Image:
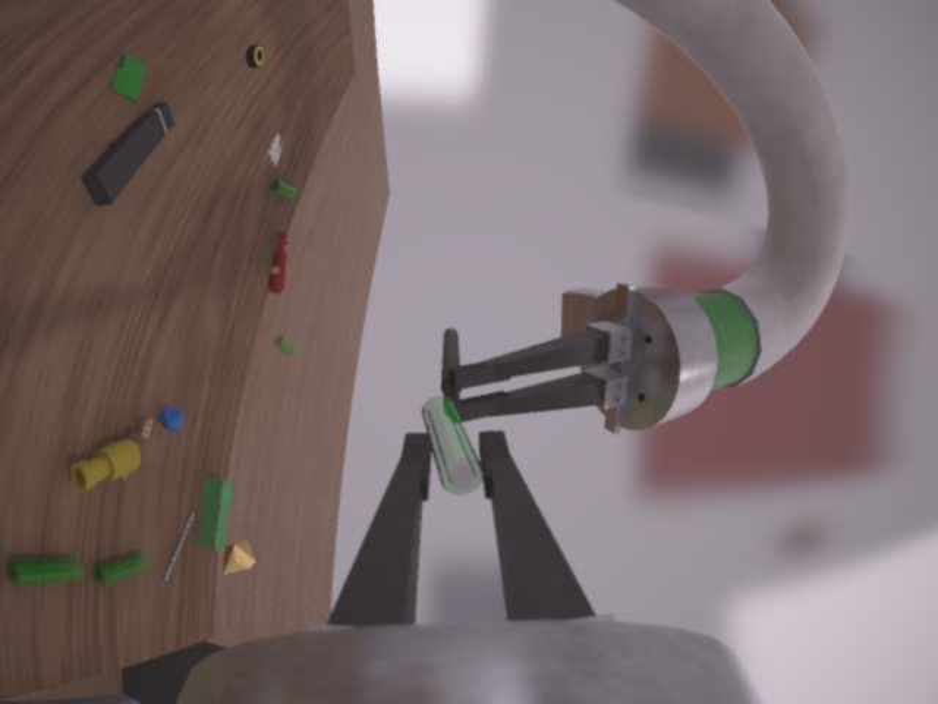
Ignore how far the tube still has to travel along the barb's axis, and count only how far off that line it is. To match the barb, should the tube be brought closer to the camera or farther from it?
Farther
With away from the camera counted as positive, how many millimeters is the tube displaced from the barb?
-1.5 mm
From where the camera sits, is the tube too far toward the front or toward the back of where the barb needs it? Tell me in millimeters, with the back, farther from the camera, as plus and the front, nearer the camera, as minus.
-1.5 mm
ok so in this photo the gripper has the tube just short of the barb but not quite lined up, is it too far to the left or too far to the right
too far to the left
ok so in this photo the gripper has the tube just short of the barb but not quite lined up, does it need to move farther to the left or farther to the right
farther to the right
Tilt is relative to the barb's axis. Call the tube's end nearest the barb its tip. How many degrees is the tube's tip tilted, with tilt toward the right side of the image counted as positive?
-10°
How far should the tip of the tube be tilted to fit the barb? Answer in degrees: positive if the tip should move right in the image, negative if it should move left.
+10°
